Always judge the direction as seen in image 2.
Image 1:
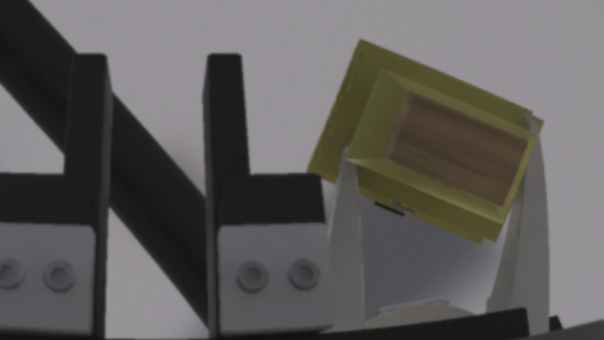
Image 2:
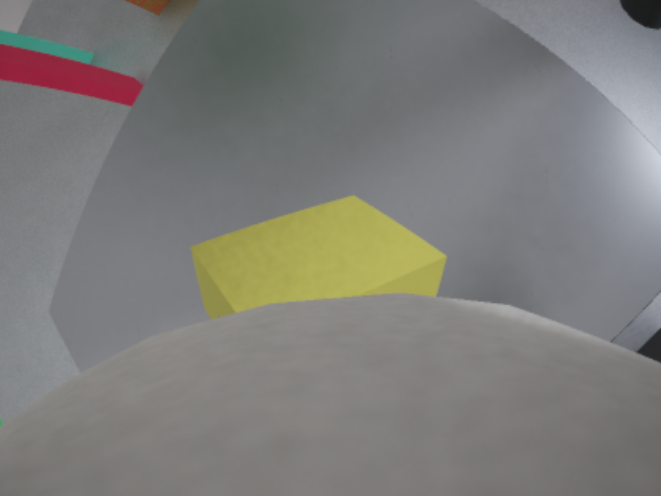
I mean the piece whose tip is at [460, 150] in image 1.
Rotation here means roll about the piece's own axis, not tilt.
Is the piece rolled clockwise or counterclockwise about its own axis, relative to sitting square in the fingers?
Counterclockwise
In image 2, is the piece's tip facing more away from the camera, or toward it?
Away
